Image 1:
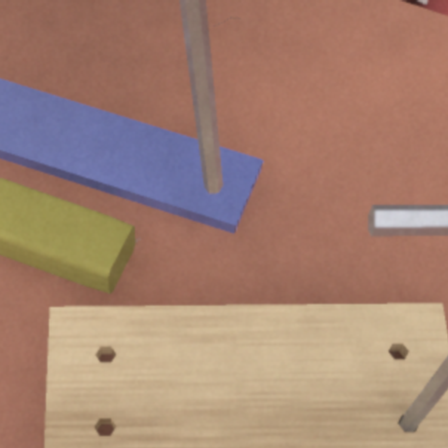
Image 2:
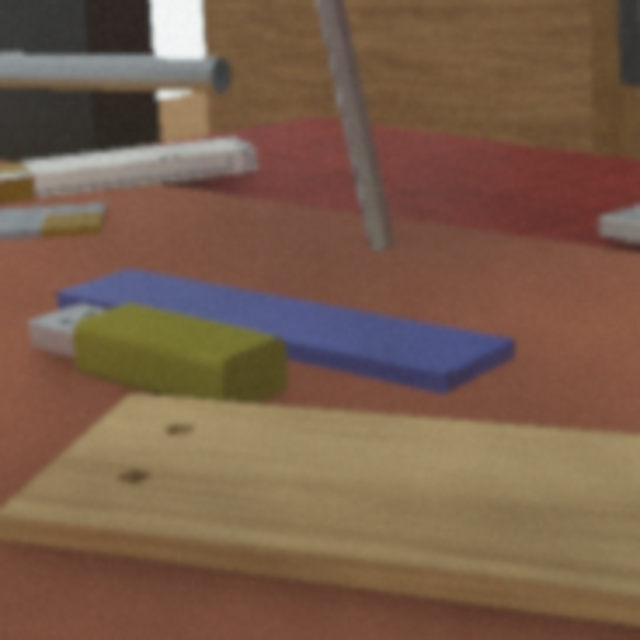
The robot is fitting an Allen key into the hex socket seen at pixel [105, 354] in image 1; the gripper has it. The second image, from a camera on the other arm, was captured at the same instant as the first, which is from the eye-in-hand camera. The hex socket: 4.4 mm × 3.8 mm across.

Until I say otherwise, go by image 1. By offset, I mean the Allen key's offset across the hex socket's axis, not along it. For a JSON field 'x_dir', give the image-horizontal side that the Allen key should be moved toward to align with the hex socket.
left
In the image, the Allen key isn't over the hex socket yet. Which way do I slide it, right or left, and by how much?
Left, 21 mm
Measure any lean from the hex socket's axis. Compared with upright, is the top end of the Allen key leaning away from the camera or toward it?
toward
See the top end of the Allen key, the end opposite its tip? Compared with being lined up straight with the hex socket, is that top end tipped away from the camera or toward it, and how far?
Toward the camera, 6 degrees.
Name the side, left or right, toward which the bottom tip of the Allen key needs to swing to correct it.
left
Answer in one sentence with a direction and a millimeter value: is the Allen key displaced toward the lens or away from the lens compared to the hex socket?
It is displaced 27 mm away from the lens.
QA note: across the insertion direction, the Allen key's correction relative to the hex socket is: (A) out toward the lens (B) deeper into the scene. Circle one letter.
A
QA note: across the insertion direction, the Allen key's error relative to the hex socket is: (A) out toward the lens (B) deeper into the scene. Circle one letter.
B
